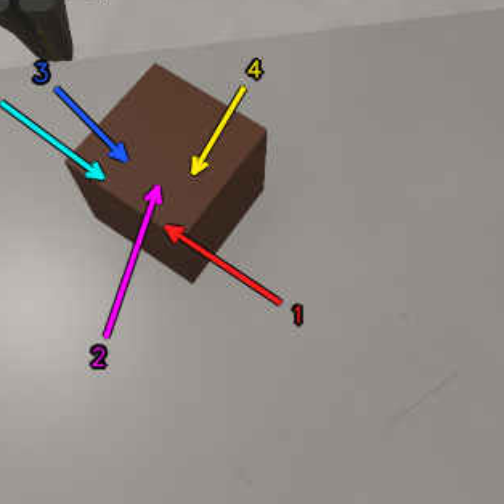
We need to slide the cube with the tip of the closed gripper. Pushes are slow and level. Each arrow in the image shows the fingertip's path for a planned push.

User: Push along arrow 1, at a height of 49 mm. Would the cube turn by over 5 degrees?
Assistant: Yes.
